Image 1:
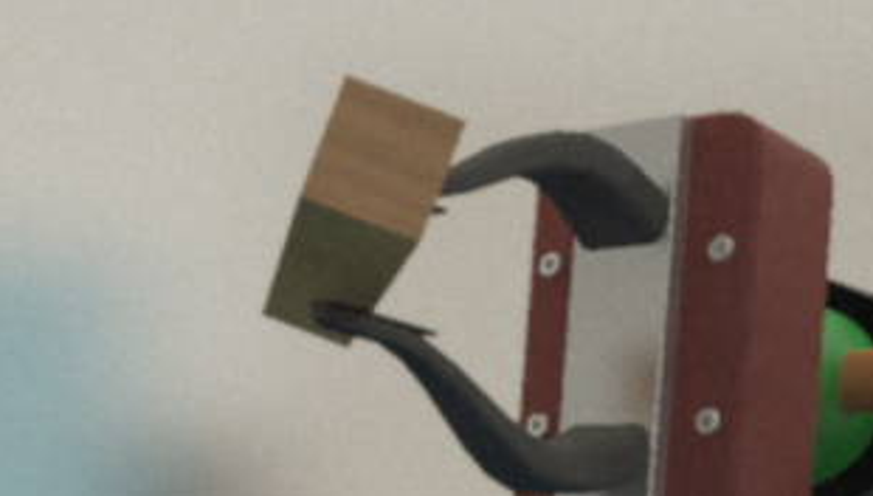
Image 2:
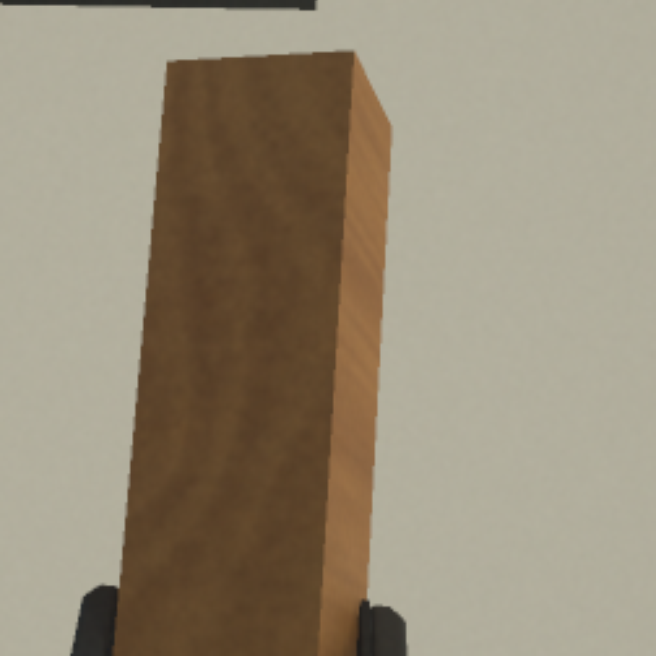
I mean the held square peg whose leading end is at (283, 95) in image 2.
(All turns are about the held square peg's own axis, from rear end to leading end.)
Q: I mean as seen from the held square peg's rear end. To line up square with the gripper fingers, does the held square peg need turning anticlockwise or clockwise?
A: Clockwise

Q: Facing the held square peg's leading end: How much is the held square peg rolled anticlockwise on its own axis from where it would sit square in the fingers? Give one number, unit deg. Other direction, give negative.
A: -16

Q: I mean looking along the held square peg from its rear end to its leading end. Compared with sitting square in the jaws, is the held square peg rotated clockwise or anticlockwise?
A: Anticlockwise
